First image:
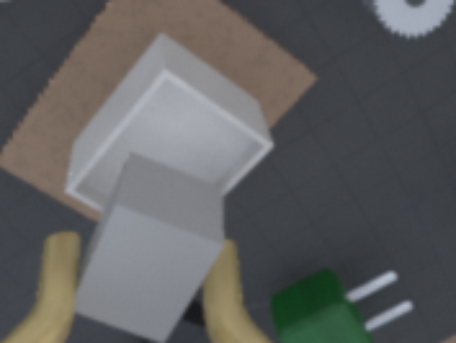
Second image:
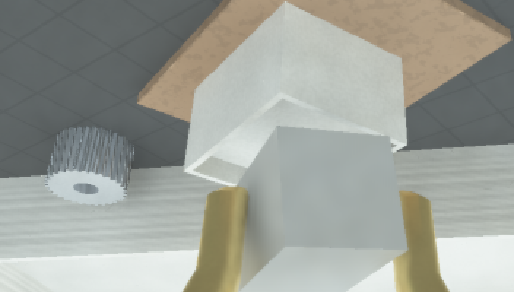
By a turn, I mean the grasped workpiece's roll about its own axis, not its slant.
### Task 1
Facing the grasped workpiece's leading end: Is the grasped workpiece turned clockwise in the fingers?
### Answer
No

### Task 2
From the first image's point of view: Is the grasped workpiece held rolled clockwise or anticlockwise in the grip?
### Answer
Clockwise
